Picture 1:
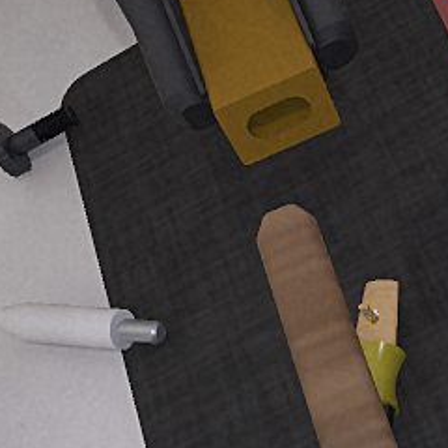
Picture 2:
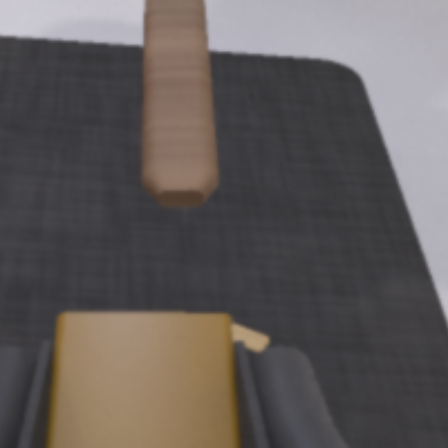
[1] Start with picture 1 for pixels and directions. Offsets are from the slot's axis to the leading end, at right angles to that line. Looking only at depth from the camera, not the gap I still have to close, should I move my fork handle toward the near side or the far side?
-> Toward the far side.

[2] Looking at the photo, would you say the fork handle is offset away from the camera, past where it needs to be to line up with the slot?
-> No

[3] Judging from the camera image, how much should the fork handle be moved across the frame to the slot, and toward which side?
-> 5.2 mm toward the right

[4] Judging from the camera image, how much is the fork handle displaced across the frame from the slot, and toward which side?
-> 5.2 mm toward the left
